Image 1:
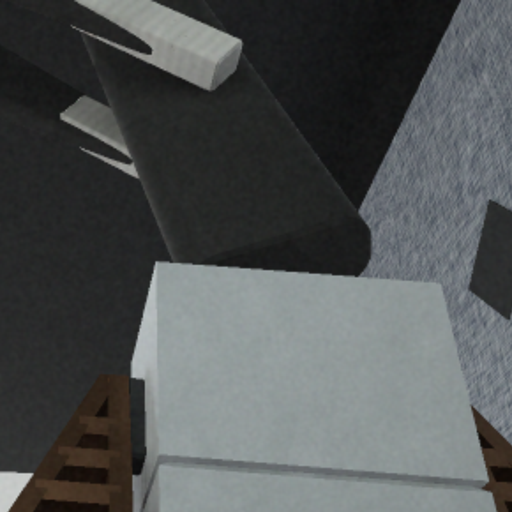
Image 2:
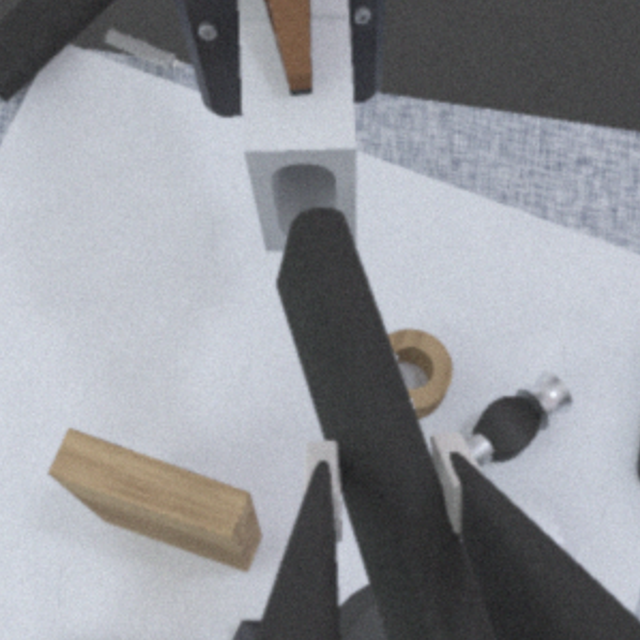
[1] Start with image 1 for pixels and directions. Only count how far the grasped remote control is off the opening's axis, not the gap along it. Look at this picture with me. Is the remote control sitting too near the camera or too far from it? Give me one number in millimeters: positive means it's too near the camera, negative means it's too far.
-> -0.7 mm

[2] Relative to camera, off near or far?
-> Far

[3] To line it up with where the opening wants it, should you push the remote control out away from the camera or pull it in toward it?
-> Pull in

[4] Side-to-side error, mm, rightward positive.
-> 2.0 mm

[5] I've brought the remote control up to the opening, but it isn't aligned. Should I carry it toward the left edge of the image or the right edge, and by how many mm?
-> The left edge, 2.0 mm

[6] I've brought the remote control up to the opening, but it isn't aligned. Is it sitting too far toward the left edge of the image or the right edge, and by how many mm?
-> The right edge, 2.0 mm

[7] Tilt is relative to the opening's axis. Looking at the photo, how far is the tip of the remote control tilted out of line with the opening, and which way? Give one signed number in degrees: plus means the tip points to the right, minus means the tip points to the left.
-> 13°

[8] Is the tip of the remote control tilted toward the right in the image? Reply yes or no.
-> yes

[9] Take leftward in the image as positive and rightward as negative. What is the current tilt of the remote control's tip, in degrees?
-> -13°

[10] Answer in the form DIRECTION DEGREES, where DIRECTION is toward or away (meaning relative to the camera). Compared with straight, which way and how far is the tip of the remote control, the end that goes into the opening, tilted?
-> toward 10
